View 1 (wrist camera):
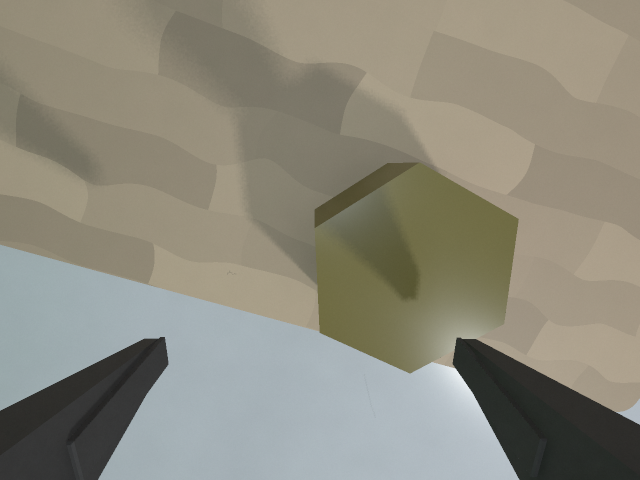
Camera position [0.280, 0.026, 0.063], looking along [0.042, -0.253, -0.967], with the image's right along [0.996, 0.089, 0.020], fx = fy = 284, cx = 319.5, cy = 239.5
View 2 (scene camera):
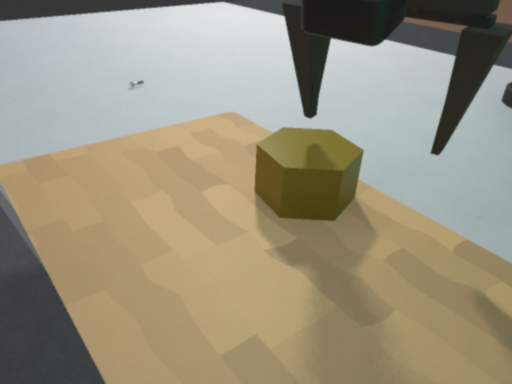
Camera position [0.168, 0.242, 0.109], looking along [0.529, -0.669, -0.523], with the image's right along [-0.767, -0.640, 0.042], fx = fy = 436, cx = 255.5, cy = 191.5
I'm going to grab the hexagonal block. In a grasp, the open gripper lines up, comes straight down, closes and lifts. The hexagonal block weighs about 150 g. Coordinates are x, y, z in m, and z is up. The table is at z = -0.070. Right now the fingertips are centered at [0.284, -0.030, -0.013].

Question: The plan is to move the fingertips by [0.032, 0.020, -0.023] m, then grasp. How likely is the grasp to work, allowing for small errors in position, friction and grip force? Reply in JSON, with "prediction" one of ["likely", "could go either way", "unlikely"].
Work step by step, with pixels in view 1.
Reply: Open fingertips: [284, 269] and [518, 271]
Their height above the table: 0.033 m
Way in: clear.
The fingers overlap it by 0.008 m from their tips.
Width at the pads: 0.068 m
Once gripped, the pads press on it head-on.
Weight: about 150 g
Center of mass: [397, 259], 0.000 m horizontally from the middle of where it's gripped
The pads can hold that.
Answer: {"prediction": "likely"}
